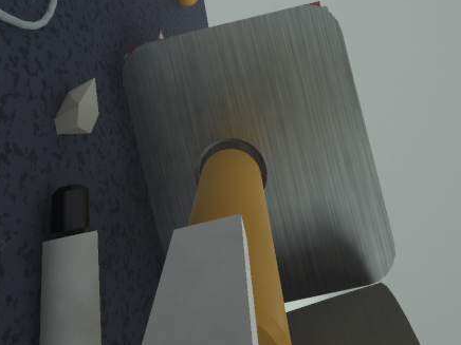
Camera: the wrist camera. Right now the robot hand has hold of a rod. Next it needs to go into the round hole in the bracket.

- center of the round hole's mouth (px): (230, 174)
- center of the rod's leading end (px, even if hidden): (231, 177)
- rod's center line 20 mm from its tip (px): (230, 194)
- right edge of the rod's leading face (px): (257, 179)
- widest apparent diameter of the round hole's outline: 65 px
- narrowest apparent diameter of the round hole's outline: 64 px
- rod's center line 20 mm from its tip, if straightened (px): (230, 194)
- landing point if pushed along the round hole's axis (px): (231, 176)
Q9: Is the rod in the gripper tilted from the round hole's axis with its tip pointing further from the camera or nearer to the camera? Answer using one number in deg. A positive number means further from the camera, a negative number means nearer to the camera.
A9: 0
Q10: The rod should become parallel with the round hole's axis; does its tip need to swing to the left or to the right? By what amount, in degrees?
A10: 0°
